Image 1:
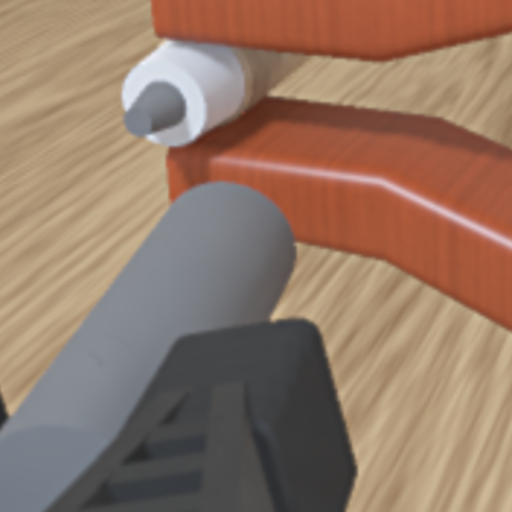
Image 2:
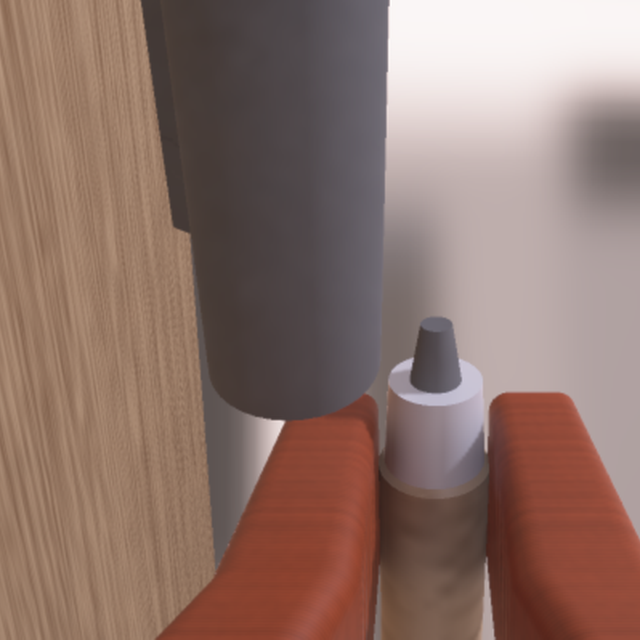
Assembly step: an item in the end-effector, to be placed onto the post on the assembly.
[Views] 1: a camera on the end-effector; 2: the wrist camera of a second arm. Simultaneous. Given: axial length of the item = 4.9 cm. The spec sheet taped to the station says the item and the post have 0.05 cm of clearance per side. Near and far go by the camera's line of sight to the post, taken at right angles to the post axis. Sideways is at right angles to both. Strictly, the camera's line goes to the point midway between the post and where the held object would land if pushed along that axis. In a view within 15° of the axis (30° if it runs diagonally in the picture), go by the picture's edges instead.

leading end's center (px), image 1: (228, 246)
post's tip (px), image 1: (137, 122)
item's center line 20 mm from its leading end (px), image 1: (174, 332)
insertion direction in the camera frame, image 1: [0.21, -0.43, 0.88]
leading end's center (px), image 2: (295, 361)
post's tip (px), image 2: (436, 324)
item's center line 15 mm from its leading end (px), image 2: (287, 191)
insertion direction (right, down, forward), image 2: [-0.01, 0.93, 0.37]
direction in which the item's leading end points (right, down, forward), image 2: [-0.05, 0.84, 0.54]
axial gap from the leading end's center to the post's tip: 1.3 mm
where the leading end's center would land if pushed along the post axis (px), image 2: (296, 376)
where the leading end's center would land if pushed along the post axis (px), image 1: (234, 241)
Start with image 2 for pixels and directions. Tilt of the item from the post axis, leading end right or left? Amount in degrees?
2° left
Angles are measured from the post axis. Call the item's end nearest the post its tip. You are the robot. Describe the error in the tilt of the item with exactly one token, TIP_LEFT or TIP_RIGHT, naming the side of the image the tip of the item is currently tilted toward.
TIP_LEFT
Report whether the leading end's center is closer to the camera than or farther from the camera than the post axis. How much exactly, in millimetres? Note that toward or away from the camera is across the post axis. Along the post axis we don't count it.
7.9 mm closer
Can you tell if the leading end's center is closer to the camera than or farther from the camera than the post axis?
closer
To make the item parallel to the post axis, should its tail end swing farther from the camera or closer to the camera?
farther
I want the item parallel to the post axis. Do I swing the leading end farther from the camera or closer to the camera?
closer
